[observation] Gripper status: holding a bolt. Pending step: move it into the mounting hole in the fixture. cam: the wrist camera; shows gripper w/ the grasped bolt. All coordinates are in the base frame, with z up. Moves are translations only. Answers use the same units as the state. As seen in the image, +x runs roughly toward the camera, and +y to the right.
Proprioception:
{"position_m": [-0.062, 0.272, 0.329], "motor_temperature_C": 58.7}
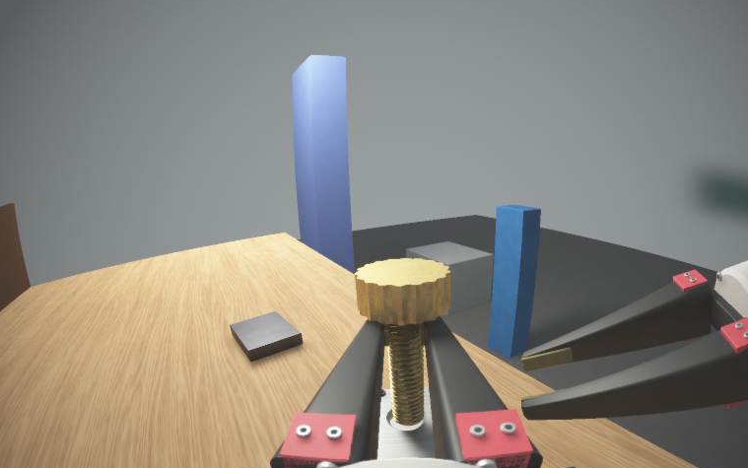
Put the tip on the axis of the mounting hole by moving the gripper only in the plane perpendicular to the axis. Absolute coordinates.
[-0.066, 0.271, 0.329]
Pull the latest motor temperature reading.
58.7 C
